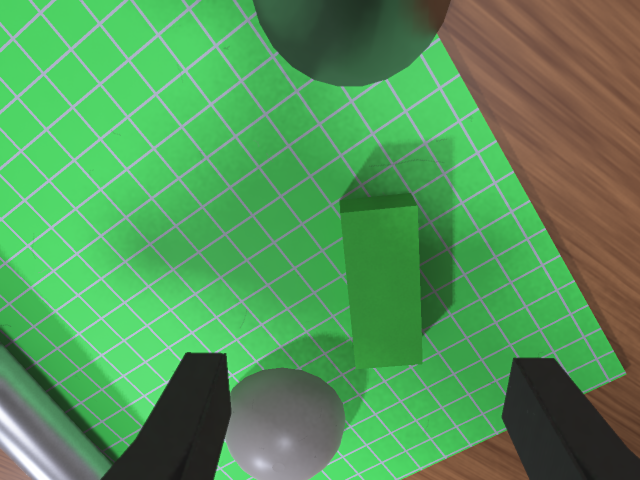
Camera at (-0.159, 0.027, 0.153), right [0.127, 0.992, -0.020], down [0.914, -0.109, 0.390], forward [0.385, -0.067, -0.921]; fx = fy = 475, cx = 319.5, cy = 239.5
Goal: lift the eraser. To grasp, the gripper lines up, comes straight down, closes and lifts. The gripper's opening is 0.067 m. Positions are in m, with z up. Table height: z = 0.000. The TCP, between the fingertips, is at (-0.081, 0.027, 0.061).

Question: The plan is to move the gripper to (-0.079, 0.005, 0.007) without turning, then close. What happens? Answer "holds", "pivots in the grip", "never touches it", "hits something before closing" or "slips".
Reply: hits something before closing

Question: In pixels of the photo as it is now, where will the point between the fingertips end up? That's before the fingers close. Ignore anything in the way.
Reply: (293, 294)

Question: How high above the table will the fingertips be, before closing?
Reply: 0.007 m

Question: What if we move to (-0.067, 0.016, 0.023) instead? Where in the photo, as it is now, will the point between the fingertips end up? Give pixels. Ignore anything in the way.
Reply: (327, 344)

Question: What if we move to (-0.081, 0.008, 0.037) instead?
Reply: (295, 336)

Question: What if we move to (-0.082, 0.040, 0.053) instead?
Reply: (414, 357)

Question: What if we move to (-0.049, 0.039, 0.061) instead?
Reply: (423, 477)

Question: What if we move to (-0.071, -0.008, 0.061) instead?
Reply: (232, 427)

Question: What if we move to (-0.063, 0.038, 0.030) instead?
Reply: (398, 362)

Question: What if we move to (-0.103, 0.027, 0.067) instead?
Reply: (360, 325)
